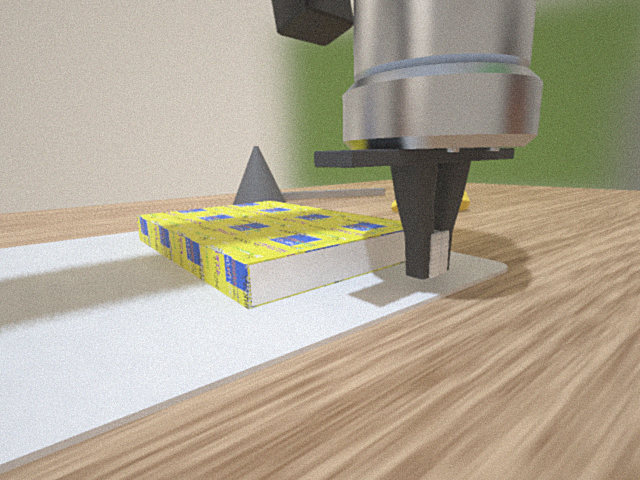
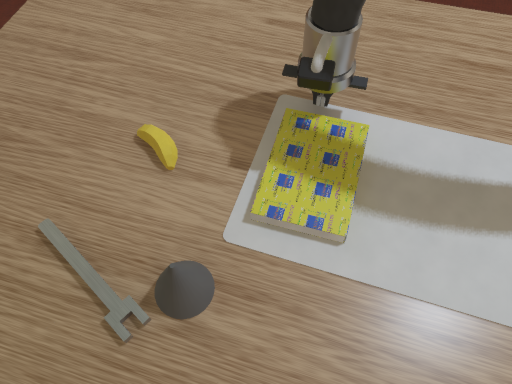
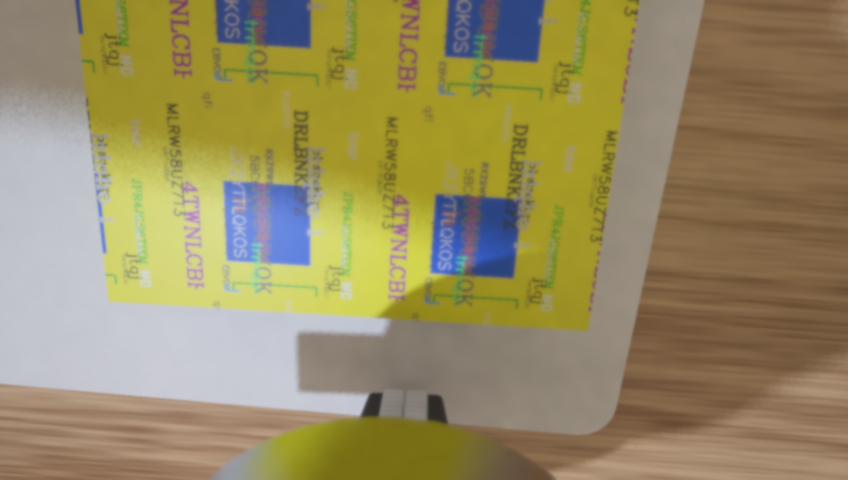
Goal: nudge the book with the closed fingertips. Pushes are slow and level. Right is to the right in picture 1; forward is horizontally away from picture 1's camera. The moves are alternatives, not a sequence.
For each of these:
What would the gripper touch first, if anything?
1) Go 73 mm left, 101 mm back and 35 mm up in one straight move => Nothing
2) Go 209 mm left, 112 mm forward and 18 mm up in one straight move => The book
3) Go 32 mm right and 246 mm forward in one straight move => The book
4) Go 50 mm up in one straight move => Nothing
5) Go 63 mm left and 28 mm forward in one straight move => The book
